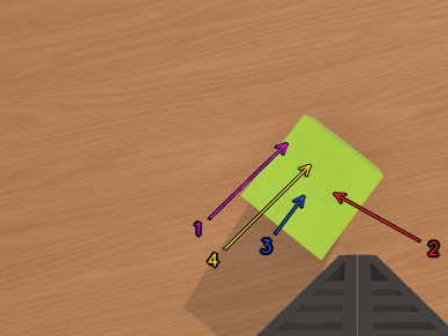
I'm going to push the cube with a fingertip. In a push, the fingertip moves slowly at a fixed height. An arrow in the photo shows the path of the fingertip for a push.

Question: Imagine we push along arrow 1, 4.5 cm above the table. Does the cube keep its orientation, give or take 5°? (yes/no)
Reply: no
